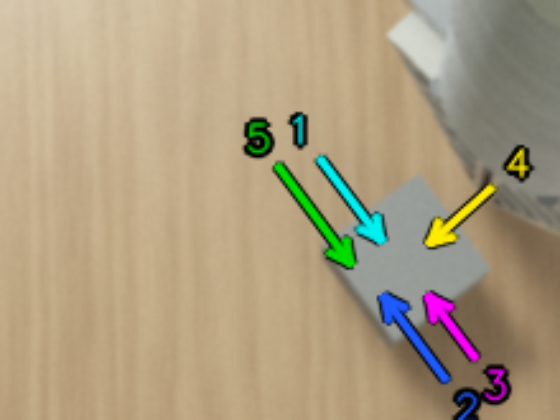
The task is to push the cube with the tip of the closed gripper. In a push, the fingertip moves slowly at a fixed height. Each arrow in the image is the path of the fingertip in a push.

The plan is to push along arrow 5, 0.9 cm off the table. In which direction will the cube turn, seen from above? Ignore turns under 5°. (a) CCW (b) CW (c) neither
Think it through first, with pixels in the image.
The push goes from [278, 166] to [350, 263].
In the image, it goes mostly down.
The center of mass is at [403, 263]. Projected to the push's height, it's at [402, 267].
The push's line passes left of the center of mass.
Pushing down, left of the center of mass, turns it counterclockwise.
Answer: a
